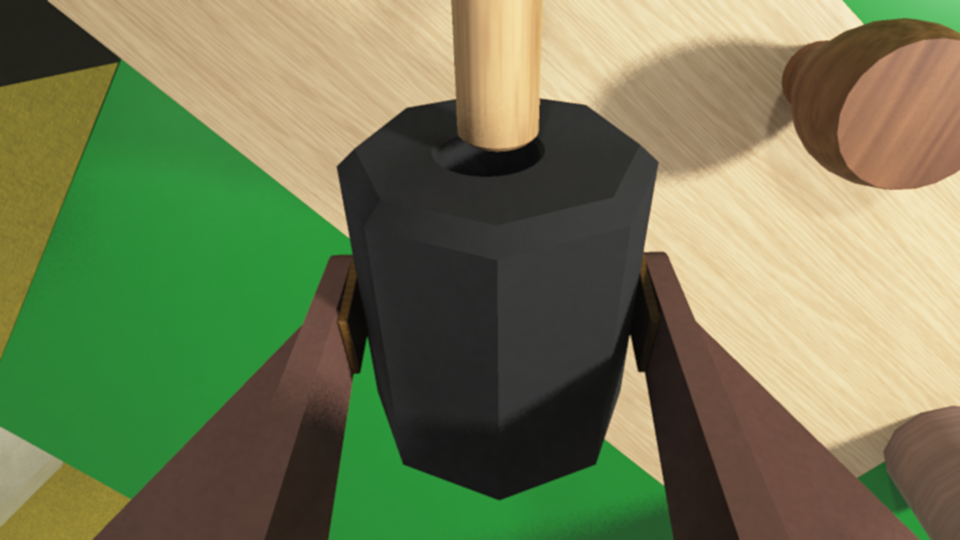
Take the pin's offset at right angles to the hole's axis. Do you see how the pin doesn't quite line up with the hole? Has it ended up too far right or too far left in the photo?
It's ended up too far right.

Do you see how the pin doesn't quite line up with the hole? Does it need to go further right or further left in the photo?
It needs to go further left.

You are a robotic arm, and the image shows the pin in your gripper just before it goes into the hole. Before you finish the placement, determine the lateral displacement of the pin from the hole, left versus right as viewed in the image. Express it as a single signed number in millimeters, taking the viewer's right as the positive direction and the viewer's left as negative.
+1 mm
